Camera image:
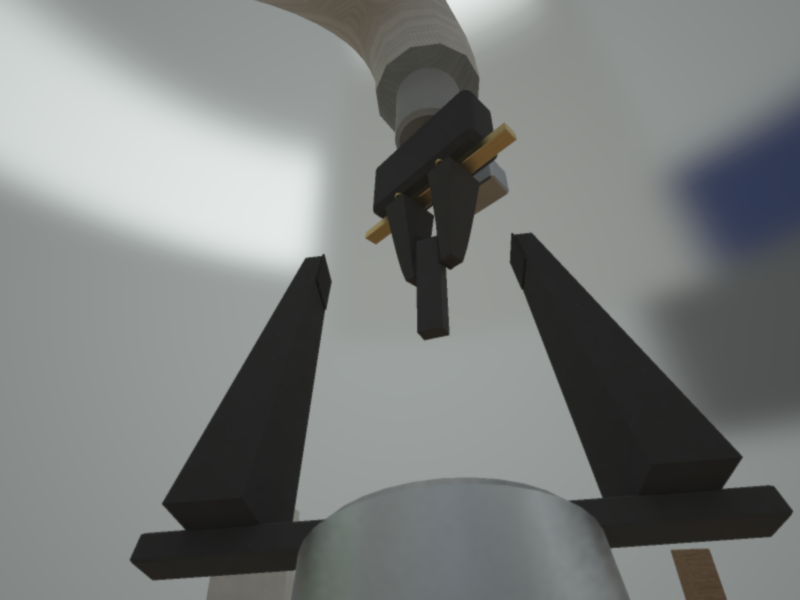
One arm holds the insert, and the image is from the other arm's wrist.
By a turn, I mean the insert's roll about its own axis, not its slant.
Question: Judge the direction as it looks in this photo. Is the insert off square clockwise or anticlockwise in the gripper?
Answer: Clockwise
